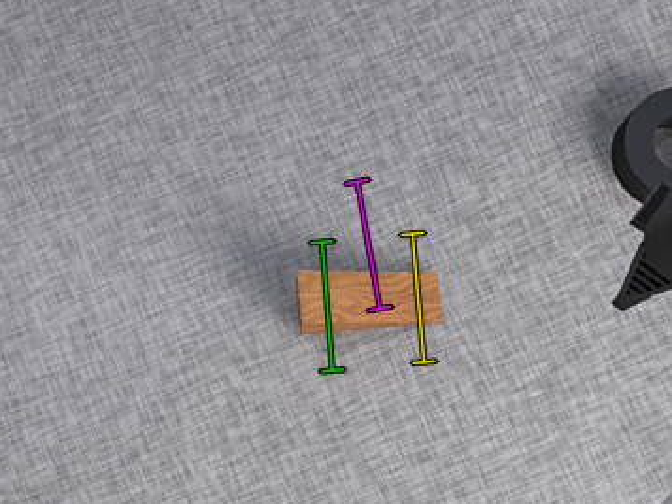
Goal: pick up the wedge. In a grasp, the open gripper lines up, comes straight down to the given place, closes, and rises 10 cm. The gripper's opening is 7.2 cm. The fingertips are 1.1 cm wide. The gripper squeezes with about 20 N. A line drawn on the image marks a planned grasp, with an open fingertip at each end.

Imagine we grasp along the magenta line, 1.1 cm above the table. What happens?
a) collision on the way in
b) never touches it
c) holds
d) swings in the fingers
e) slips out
a
